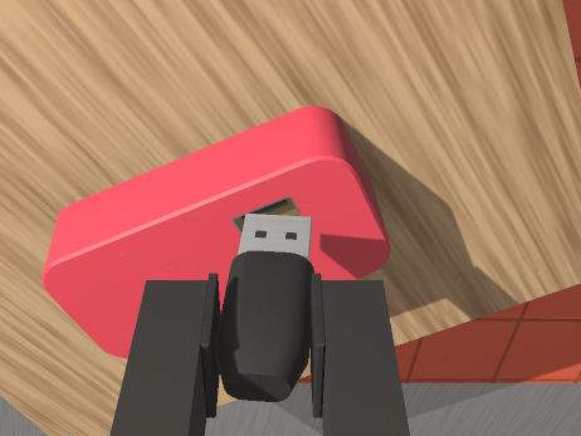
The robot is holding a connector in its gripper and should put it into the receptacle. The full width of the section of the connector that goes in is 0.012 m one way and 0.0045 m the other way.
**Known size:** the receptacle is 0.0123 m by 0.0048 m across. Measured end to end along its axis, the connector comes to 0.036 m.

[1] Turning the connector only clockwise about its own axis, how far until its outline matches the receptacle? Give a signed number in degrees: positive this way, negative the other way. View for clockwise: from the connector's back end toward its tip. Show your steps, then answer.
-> Across its tip, its midline runs from (246, 221) to (311, 225)
Matched to the receptacle, that would run from (249, 232) to (309, 215)
So it's rolled about 24° clockwise
So: -24
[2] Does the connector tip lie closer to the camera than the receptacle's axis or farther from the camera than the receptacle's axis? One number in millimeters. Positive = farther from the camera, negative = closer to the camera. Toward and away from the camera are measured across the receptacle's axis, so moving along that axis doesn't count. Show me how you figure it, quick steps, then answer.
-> Tip at (278, 223), receptacle at (266, 216)
Gap along the axis ≈ 10.8 mm
Pushed straight in, it lands at (274, 187)
Its miss has a component of 28.2 px closer to the camera
Scale that way ≈ 3.95 px/mm
Offset = 28.2 / 3.95 = 7.1 mm
So: -7.1
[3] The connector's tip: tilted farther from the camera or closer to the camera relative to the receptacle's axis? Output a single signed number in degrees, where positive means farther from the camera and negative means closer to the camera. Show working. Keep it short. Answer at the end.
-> If it were straight, the connector would be seen about 41° from end-on
It's seen about 41° from end-on
Its back end leans 41 - 41 = 0°
So: 0
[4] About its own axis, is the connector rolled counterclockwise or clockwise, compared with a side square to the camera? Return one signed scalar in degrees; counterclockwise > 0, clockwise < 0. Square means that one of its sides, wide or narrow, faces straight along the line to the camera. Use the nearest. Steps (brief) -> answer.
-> Across its tip, its midline runs from (246, 221) to (311, 225)
Square to the camera, that would run from (246, 219) to (311, 228)
So it's rolled about 6° counterclockwise
So: 6
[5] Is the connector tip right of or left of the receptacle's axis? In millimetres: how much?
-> right, 2.2 mm
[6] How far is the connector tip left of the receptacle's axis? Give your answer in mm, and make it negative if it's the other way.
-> -2.2
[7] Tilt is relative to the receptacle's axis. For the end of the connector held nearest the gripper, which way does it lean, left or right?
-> left
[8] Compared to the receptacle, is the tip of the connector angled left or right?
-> Right.
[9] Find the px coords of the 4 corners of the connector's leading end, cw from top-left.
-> (245, 212), (312, 216), (311, 235), (246, 231)
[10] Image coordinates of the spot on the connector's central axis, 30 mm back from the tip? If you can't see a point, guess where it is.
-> (261, 354)
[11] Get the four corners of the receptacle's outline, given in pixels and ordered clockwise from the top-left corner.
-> (233, 219), (289, 197), (299, 213), (243, 235)
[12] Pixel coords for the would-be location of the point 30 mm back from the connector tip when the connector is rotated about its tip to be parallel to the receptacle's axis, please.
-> (293, 354)
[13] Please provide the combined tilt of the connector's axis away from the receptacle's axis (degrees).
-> 9 degrees
